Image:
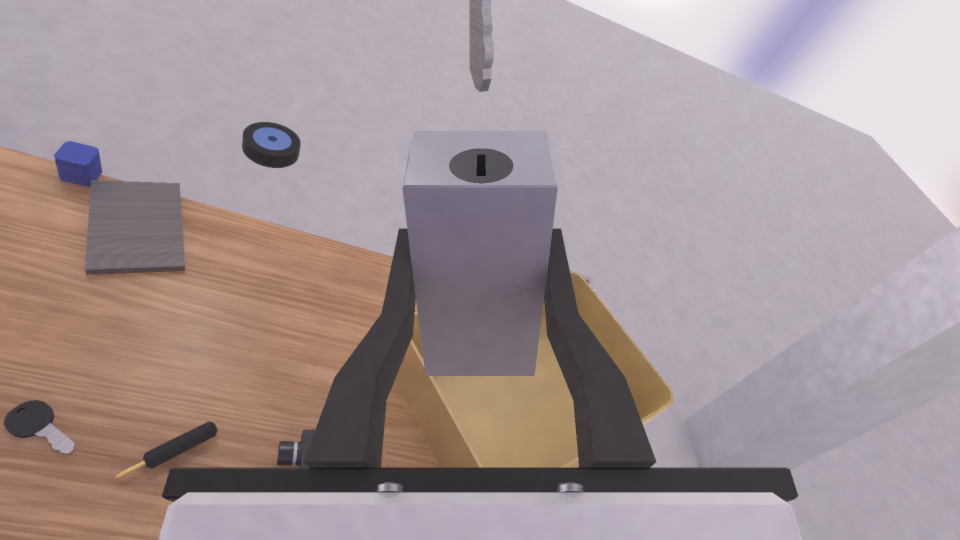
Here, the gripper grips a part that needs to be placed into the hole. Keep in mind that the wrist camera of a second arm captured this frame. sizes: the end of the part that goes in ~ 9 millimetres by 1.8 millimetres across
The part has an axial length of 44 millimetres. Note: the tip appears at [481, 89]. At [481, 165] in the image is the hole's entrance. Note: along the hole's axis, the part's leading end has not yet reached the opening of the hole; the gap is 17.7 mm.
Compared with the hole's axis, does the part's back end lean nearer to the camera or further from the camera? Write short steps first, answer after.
If it were straight, the part would be seen about 66° from end-on
It's seen about 71° from end-on
Its back end leans 71 - 66 = 5° further from the camera, so its tip points nearer to the camera
So: Further

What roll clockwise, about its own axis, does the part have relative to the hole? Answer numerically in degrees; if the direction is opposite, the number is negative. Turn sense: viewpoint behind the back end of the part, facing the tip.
-22

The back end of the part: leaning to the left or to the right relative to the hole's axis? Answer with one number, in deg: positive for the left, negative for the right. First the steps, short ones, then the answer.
Tip at [481, 89]
10 mm back along its center line: [482, 38]
If it were straight, that would be at [481, 40]
The difference has a component of 0.4 px to the right
At about 5.04 px/mm, that's 0.4 / 5.04 = 0.1 mm
Its back end leans asin(0.1 / 10) = 1° that way, so its tip points to the left
So: -1

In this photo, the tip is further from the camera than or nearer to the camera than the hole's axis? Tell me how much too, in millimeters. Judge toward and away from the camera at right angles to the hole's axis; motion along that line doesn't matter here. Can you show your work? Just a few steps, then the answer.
Tip at [481, 89], hole at [481, 165]
Gap along the axis ≈ 17.7 mm
Pushed straight in, it lands at [481, 162]
Its miss has a component of 3.0 px further from the camera
Scale that way ≈ 2.31 px/mm
Offset = 3.0 / 2.31 = 1.3 mm
So: Further, 1.3 mm
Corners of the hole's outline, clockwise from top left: [476, 154], [485, 154], [485, 176], [476, 176]
